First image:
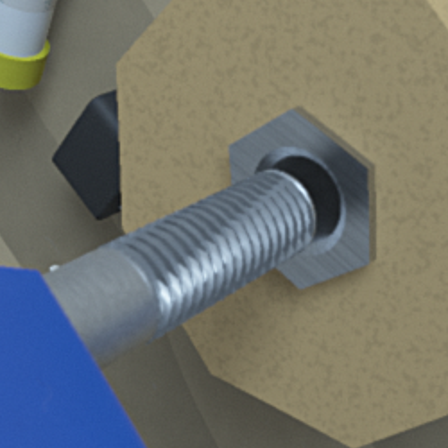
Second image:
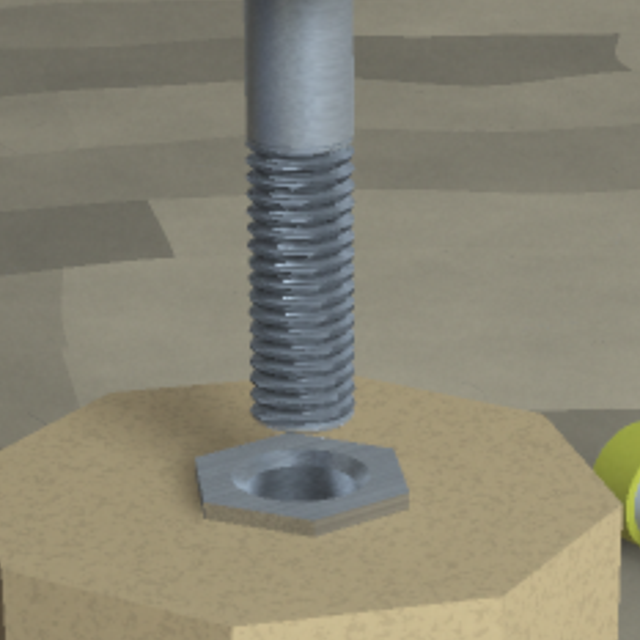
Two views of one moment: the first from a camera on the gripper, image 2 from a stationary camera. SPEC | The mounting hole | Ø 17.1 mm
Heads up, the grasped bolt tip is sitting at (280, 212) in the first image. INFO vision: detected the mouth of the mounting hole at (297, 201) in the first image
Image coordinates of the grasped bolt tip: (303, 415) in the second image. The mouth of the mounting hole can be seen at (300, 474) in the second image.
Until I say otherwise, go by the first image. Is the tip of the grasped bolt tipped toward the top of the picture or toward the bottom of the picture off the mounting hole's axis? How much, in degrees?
0 degrees
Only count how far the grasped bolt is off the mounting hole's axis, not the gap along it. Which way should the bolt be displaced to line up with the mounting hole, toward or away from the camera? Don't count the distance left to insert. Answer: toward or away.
away
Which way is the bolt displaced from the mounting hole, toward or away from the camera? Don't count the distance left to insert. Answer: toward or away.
toward
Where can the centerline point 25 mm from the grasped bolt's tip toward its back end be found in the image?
(194, 257)
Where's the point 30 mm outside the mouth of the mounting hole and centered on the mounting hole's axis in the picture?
(201, 252)
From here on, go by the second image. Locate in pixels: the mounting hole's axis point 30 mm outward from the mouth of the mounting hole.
(298, 287)
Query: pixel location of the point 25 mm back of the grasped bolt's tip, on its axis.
(301, 255)
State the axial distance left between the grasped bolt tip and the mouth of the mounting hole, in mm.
11
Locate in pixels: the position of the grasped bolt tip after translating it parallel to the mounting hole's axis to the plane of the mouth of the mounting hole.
(303, 484)
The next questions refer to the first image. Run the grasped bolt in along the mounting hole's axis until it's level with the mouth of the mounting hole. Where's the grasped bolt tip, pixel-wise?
(312, 194)
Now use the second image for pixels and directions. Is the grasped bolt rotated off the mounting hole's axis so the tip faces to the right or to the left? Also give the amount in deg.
0 degrees
